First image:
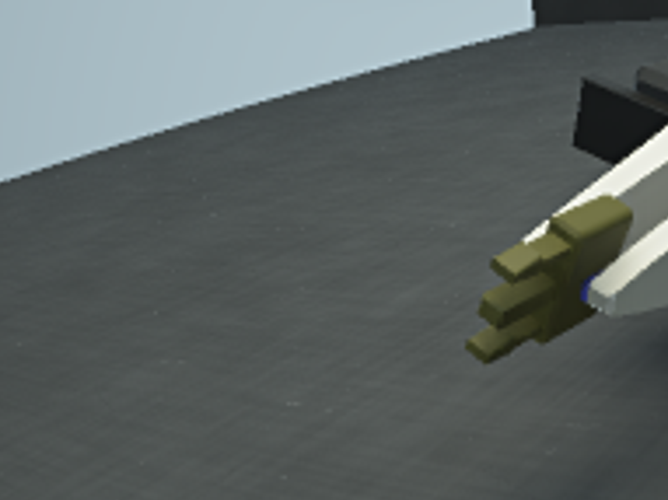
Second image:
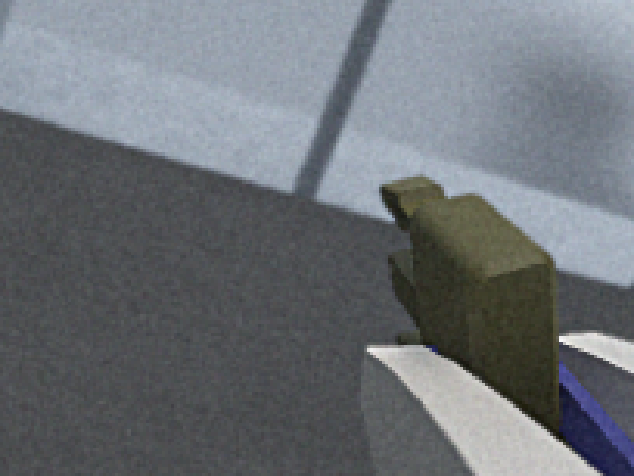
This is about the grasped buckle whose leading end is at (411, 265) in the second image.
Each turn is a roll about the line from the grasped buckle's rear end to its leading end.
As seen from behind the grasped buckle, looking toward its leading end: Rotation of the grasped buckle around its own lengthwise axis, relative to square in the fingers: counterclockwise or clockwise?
counterclockwise
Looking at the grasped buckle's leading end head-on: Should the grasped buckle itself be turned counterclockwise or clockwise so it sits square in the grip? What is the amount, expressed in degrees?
11° counterclockwise
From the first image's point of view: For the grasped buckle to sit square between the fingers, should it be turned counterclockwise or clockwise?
counterclockwise
